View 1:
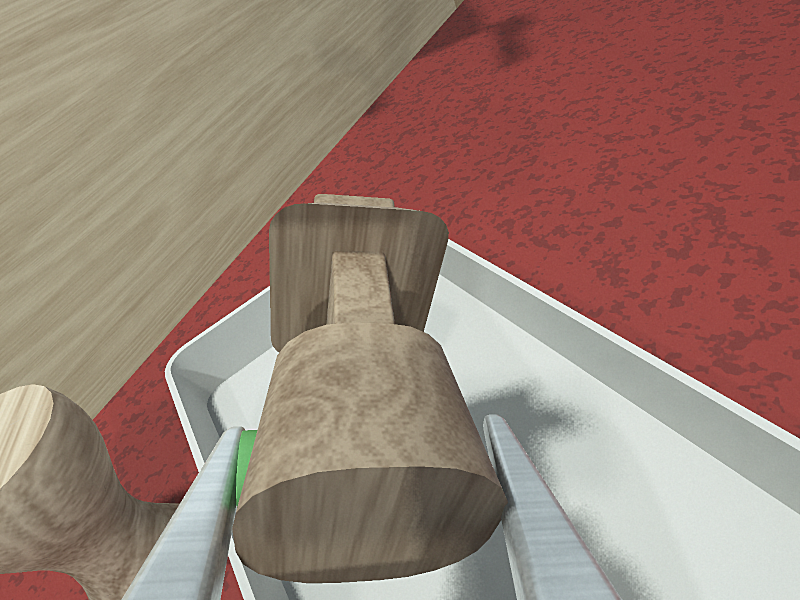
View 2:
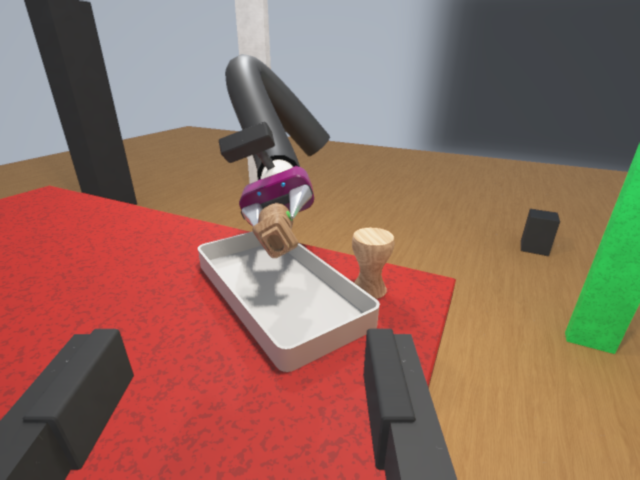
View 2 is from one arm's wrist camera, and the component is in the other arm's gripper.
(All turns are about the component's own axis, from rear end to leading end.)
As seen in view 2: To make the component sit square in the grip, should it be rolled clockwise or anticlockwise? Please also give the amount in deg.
8.6° clockwise

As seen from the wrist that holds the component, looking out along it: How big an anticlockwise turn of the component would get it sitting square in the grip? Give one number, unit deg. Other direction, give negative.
8.6

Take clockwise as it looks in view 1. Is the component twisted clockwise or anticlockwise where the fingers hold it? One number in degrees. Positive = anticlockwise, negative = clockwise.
-8.6
